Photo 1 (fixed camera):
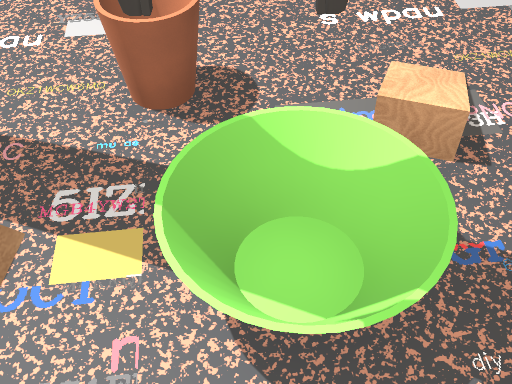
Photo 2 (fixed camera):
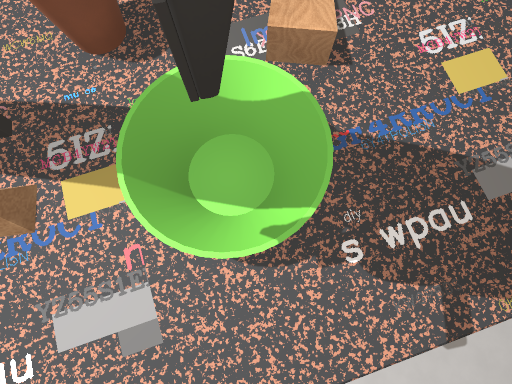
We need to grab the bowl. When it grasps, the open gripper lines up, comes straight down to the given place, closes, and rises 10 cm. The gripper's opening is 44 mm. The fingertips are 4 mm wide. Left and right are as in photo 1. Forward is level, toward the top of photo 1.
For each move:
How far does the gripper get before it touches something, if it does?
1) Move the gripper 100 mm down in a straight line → All the way
